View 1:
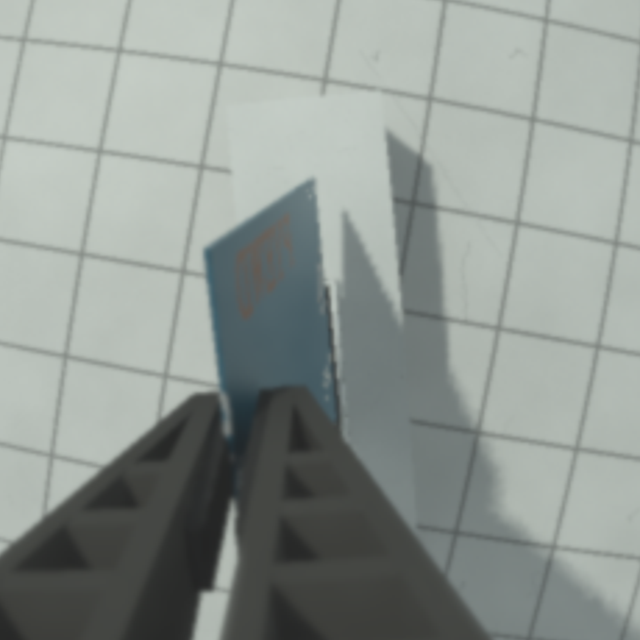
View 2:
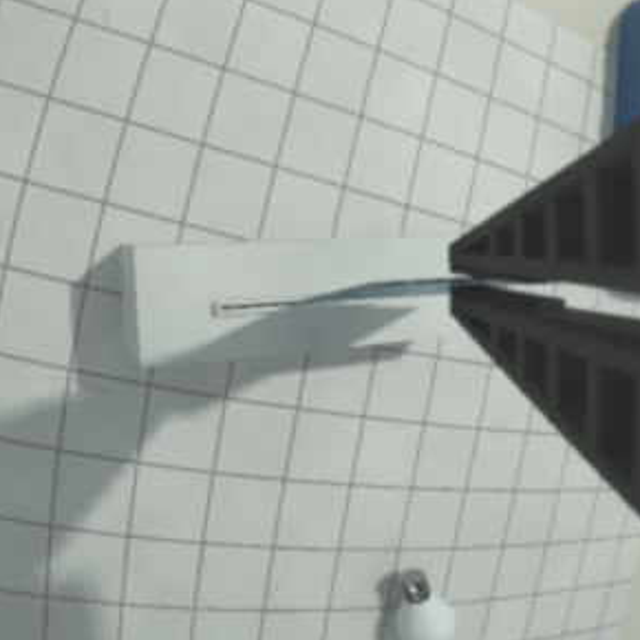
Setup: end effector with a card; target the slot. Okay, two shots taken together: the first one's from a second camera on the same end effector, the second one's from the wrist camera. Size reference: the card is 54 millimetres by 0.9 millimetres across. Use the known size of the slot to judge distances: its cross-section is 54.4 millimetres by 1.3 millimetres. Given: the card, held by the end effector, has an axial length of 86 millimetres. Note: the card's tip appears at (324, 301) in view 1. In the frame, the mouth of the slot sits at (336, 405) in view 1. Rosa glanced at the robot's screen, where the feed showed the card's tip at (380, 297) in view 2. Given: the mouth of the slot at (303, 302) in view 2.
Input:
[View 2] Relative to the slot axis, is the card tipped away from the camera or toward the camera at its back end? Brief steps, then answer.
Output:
Tip at (380, 297)
50 mm back along its center line: (435, 287)
If it were straight, that would be at (468, 312)
The difference has a component of 34.5 px toward the camera
At about 3.18 px/mm, that's 34.5 / 3.18 = 10.8 mm
Its back end leans asin(10.8 / 50) = 12° that way, so its tip points away from the camera
=> toward
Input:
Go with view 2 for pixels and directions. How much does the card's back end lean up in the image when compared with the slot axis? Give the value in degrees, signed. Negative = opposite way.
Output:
5
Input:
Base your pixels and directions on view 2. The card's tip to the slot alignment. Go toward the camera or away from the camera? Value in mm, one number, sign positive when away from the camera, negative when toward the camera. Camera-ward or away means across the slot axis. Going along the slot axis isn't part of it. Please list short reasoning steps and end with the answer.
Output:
Tip at (380, 297), slot at (303, 302)
Gap along the axis ≈ 7.7 mm
Pushed straight in, it lands at (370, 295)
Its miss has a component of 64.1 px away from the camera
Scale that way ≈ 2.78 px/mm
Offset = 64.1 / 2.78 = 23.1 mm
=> -23.1
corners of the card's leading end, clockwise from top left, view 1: (311, 183), (315, 183), (335, 411), (332, 411)
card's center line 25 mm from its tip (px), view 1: (306, 331)
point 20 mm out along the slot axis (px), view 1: (337, 420)
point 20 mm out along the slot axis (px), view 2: (327, 309)
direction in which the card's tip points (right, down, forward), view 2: [-0.40, 0.15, 0.90]
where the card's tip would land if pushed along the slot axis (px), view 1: (324, 299)
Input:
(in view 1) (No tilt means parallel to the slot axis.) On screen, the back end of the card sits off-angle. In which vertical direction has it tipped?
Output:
Down
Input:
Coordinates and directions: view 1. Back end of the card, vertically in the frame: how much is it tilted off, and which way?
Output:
11°, down
